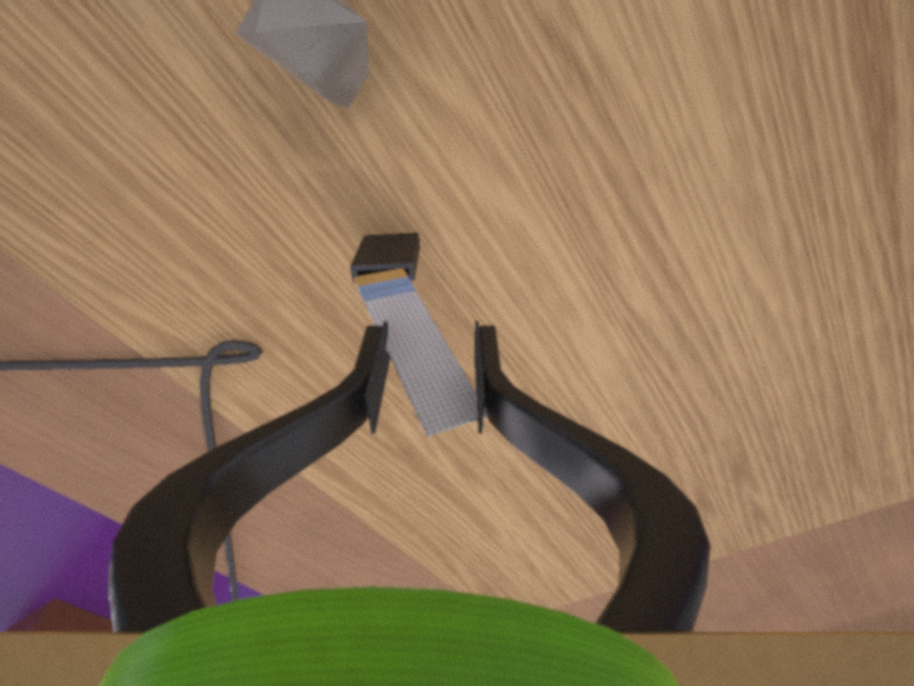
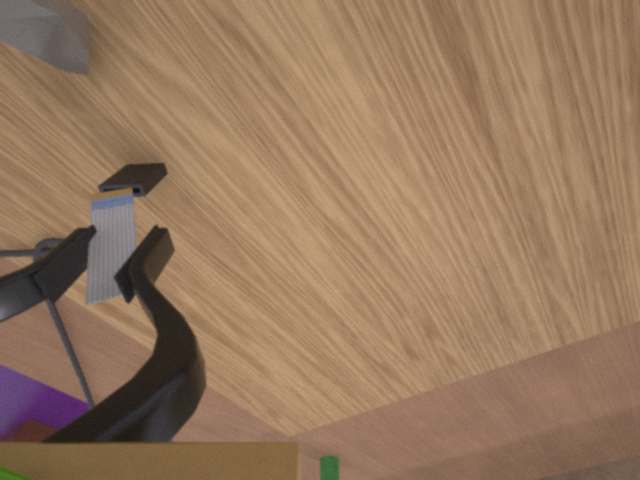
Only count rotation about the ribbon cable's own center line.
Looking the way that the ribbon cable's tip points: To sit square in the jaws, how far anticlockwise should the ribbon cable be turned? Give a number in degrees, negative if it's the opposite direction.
5.2

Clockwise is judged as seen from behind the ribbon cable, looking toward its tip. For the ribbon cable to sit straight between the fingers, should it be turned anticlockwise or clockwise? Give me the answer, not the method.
Anticlockwise

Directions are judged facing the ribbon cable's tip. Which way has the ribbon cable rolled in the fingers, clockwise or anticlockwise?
Anticlockwise

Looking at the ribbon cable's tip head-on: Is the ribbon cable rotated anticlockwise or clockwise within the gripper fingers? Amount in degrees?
Anticlockwise, 5.2°
